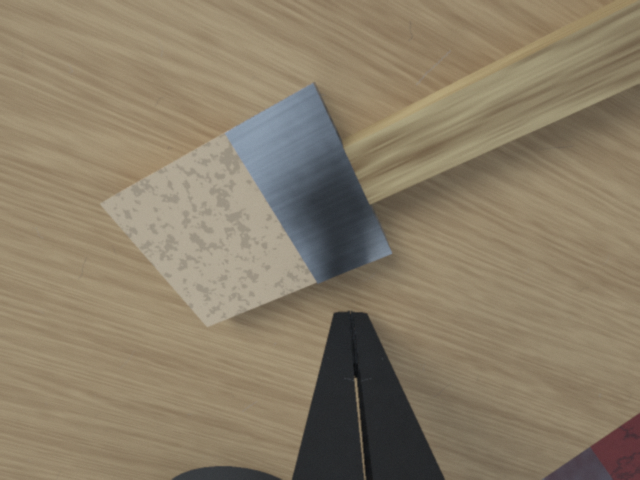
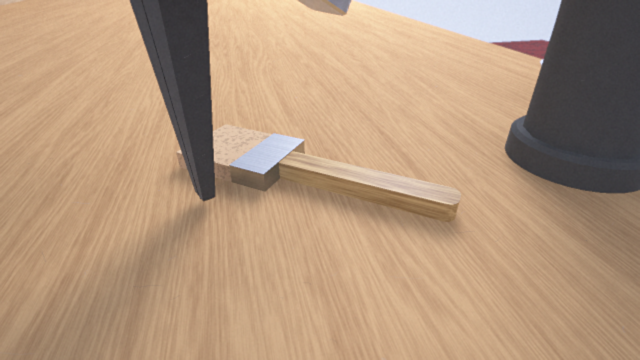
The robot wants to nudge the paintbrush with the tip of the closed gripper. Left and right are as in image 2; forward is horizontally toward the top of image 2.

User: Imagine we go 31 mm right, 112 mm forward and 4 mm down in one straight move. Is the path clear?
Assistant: No.
